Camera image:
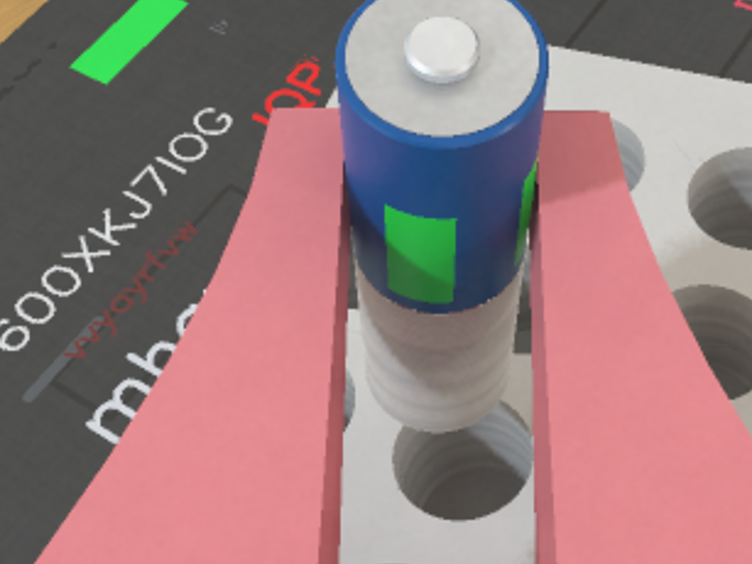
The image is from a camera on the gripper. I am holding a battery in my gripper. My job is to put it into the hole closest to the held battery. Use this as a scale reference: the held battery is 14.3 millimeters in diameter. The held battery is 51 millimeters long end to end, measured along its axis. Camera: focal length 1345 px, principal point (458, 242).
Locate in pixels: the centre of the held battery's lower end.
(437, 365)
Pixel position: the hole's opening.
(462, 454)
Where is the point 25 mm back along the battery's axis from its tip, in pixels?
(439, 241)
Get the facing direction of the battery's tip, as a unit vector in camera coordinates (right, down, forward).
[-0.02, 0.49, 0.87]
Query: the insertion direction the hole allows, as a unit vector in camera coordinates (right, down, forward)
[0.12, 0.59, 0.80]
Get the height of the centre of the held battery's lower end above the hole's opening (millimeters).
13 mm
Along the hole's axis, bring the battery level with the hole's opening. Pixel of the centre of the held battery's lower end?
(453, 427)
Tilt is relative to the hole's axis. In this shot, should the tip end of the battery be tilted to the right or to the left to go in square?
It should be tilted to the right.
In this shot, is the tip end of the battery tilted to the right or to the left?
It's tilted to the left.
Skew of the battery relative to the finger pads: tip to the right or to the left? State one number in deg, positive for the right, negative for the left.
0
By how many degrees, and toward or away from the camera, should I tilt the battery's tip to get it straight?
8 degrees, toward the camera.
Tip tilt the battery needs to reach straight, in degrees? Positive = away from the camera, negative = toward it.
-8°
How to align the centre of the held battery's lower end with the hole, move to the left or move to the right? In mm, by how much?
0 mm
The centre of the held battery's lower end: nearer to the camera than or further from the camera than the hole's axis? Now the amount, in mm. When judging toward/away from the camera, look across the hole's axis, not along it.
Further, 3 mm
